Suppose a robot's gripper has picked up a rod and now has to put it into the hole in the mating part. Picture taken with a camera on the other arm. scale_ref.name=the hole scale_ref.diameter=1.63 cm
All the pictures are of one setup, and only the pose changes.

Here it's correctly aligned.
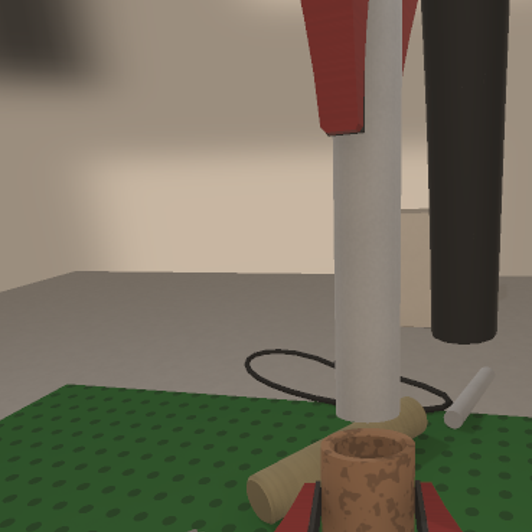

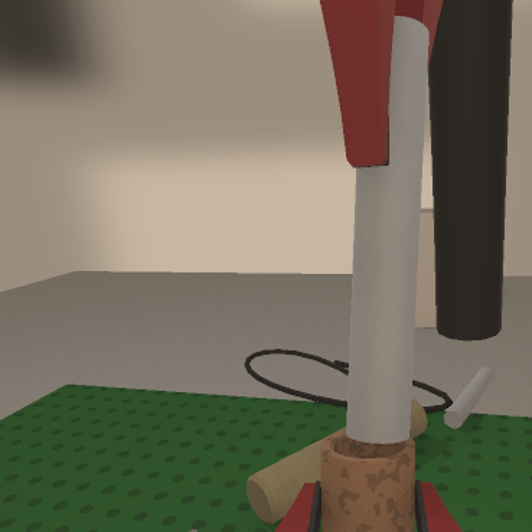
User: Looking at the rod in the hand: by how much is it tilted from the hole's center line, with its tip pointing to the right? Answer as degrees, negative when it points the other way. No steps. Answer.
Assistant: -2
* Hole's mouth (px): [367, 443]
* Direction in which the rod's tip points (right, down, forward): [-0.04, 1.00, 0.08]

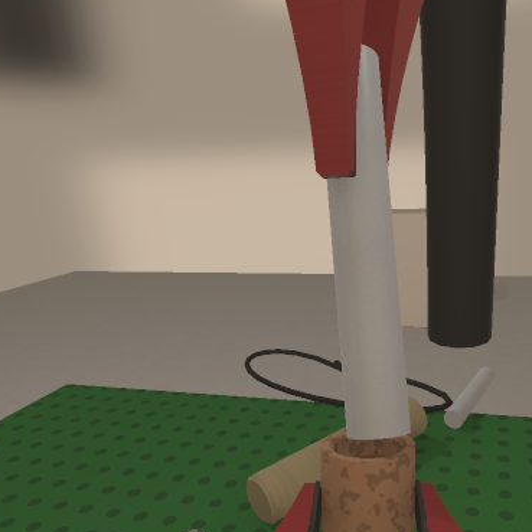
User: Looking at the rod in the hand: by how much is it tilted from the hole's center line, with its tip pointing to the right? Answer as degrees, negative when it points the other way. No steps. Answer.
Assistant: 5
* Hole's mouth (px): [367, 443]
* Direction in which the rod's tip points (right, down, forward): [0.08, 0.99, -0.06]

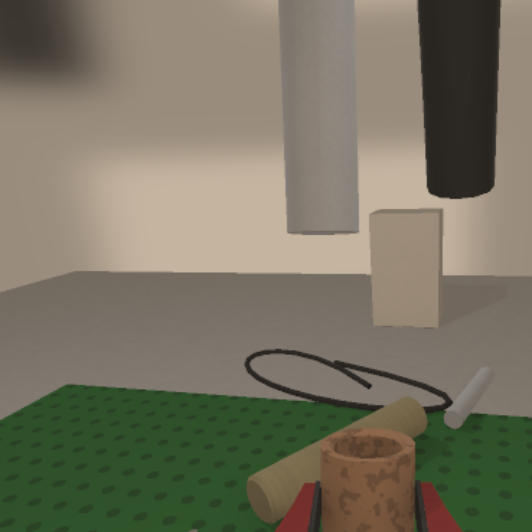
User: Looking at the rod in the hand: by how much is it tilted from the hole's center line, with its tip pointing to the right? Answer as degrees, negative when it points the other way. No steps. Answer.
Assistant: 1
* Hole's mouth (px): [367, 443]
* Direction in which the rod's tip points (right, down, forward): [0.02, 0.99, 0.14]

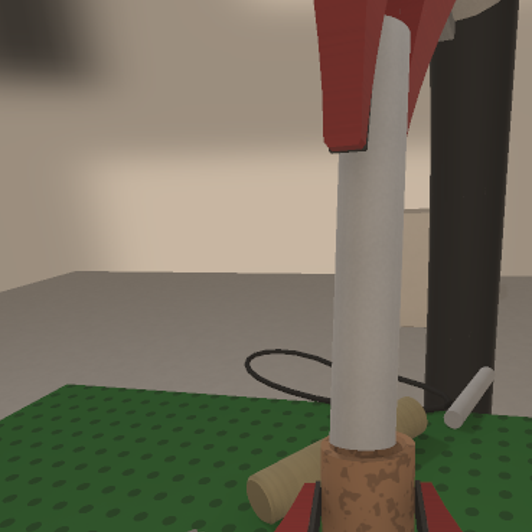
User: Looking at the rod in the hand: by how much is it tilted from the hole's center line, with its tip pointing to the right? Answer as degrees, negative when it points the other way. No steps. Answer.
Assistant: -2
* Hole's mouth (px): [367, 443]
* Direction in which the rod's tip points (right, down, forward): [-0.03, 1.00, 0.03]

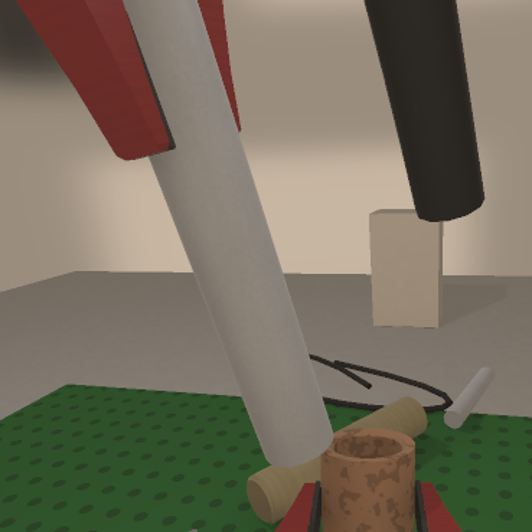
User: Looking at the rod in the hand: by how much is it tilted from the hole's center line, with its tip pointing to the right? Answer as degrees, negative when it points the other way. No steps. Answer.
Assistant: 14
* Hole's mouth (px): [367, 443]
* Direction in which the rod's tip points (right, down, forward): [0.23, 0.89, 0.39]

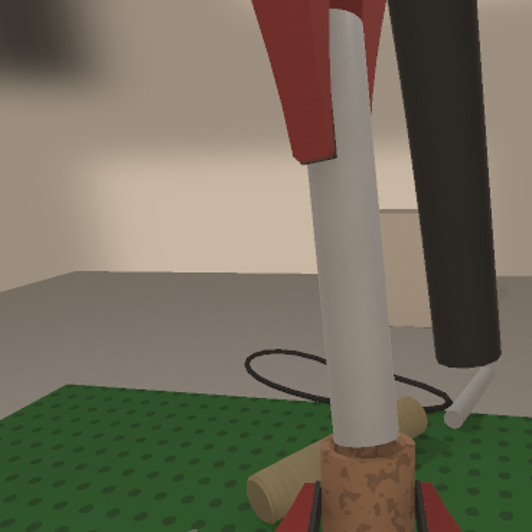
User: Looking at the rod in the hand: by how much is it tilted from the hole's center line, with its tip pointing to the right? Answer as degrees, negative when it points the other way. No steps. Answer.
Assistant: 5
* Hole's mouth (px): [367, 443]
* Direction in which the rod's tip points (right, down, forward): [0.09, 0.99, 0.07]

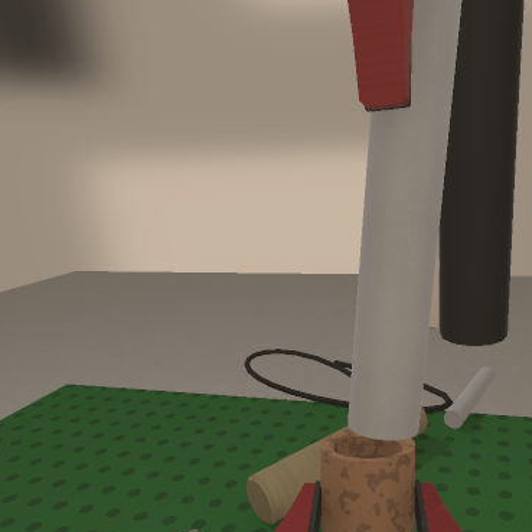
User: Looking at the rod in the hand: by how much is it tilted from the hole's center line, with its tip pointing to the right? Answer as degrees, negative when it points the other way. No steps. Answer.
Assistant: -5
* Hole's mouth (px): [367, 443]
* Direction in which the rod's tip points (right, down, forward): [-0.08, 0.98, 0.18]
